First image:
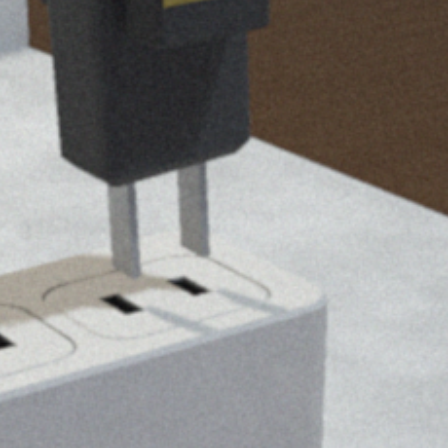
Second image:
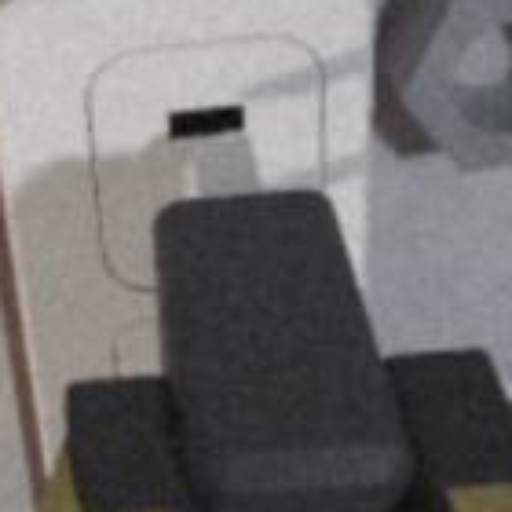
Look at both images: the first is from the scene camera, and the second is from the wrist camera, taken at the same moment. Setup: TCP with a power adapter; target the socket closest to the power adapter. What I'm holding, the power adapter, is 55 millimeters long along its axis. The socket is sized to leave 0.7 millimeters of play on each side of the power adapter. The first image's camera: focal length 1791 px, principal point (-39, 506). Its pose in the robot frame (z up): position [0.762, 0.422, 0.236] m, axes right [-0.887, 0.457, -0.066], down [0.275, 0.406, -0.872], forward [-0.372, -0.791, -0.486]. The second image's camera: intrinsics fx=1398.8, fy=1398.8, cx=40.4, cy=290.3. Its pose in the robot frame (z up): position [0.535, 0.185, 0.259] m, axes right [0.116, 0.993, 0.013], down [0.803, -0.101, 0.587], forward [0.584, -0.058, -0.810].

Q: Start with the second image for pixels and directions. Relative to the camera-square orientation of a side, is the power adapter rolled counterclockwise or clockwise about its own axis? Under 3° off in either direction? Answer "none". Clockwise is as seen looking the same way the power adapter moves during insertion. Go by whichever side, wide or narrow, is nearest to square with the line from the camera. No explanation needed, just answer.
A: clockwise
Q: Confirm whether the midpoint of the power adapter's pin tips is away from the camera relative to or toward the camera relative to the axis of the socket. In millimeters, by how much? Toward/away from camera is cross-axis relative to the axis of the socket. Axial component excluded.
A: 0.7 mm toward
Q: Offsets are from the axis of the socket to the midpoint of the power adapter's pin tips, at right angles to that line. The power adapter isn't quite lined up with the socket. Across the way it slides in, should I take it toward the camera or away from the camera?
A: away
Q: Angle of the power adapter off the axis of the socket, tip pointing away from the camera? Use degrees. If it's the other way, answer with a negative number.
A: -3
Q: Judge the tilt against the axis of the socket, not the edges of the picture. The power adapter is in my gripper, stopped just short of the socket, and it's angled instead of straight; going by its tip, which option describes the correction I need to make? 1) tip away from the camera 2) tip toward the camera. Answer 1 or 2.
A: 1
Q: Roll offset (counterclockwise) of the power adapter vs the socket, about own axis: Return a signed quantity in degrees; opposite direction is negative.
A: -1
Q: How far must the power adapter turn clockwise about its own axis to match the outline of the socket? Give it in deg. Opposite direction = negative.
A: -1
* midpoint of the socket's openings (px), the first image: (155, 295)
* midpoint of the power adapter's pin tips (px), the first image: (161, 263)
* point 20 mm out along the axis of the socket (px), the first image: (153, 175)
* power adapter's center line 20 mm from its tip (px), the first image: (154, 142)
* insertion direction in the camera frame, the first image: [0.07, 0.87, 0.49]
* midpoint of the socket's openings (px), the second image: (208, 171)
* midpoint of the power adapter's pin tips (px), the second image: (220, 190)
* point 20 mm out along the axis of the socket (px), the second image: (230, 273)
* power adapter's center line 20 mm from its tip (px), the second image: (244, 307)
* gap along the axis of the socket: 5.5 mm
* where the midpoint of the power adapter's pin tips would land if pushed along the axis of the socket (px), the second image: (214, 164)
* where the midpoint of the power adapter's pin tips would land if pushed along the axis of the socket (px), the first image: (161, 295)
